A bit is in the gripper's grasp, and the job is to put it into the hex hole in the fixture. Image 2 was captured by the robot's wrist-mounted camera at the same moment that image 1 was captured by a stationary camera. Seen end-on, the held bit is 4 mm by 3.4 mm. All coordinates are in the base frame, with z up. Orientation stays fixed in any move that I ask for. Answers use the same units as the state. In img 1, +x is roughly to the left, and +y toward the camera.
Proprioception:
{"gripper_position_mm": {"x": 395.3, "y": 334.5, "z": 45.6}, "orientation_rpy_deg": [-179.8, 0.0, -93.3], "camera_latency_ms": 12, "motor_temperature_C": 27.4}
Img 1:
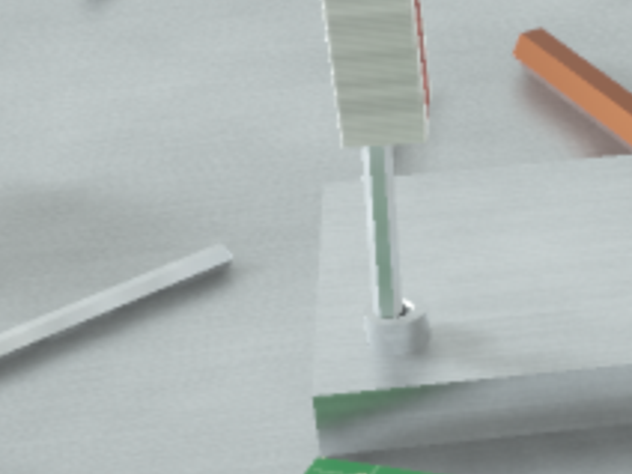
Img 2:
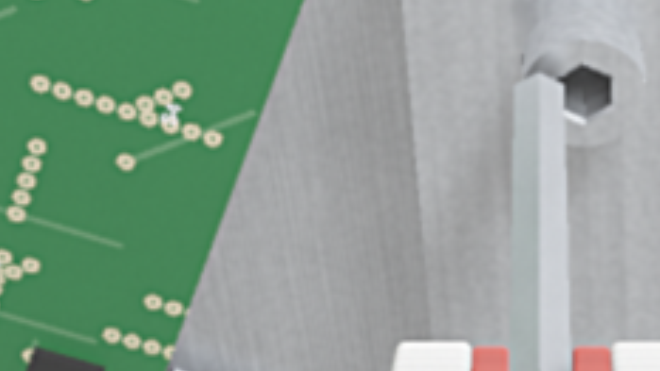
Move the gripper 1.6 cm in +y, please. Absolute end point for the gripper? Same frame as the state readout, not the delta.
{"x": 395.3, "y": 350.5, "z": 45.6}
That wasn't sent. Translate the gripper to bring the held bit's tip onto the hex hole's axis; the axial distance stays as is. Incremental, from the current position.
{"x": -0.9, "y": -3.1, "z": 0.0}
